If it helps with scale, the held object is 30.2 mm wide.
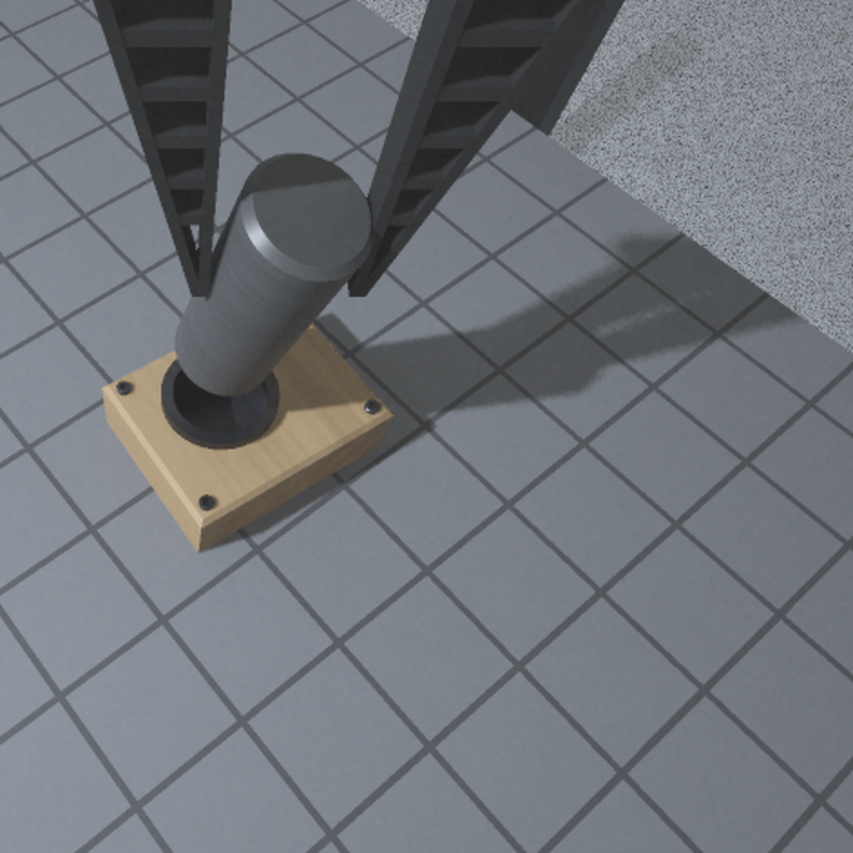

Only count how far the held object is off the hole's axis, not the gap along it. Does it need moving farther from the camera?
No.
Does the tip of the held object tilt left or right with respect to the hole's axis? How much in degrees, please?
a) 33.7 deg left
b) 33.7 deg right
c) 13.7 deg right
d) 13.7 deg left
d
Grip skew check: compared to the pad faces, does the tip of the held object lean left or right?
left
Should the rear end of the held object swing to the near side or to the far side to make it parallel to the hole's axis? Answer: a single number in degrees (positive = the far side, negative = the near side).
9.4
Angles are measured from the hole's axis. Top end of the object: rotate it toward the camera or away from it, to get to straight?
Away
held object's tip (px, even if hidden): [222, 351]
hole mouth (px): [220, 391]
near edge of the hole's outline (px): [215, 432]
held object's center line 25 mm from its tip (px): [249, 308]
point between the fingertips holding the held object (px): [277, 282]
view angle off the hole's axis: 34.6 deg
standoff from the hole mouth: 18.8 mm
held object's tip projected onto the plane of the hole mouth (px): [218, 387]
